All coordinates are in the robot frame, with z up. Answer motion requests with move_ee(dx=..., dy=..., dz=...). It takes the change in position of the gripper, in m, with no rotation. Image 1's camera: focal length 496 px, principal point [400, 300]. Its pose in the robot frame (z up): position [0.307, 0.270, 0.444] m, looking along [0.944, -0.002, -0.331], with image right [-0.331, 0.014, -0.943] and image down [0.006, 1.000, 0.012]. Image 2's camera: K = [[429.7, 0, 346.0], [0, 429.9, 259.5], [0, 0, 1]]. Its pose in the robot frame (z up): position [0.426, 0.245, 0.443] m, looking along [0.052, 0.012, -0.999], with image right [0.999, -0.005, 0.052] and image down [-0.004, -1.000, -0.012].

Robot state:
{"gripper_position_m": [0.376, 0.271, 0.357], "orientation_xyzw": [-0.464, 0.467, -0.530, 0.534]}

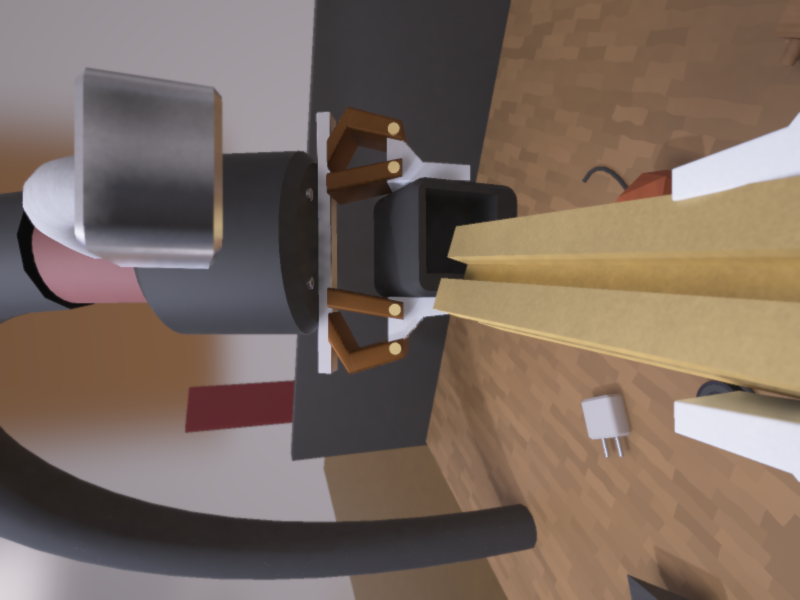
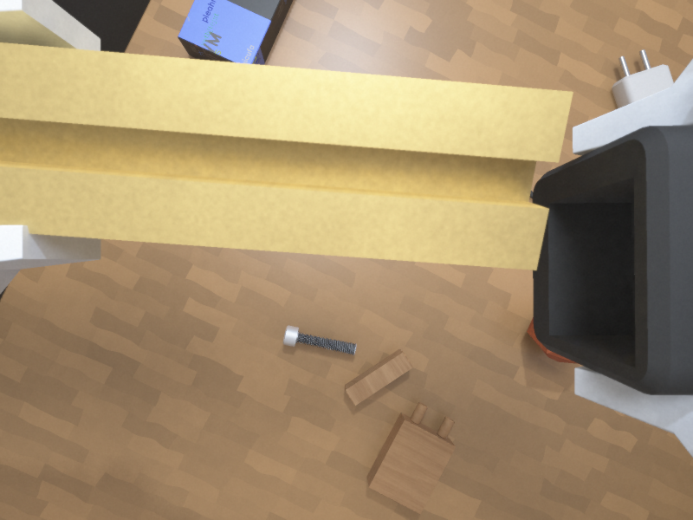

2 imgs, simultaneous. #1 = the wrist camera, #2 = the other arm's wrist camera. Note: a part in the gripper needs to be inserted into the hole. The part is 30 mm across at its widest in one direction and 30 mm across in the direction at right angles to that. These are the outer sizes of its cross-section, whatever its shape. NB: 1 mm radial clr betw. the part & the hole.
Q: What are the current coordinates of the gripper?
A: [0.376, 0.271, 0.357]
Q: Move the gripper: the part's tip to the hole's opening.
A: move_ee(dx=0.013, dy=-0.019, dz=0.000)
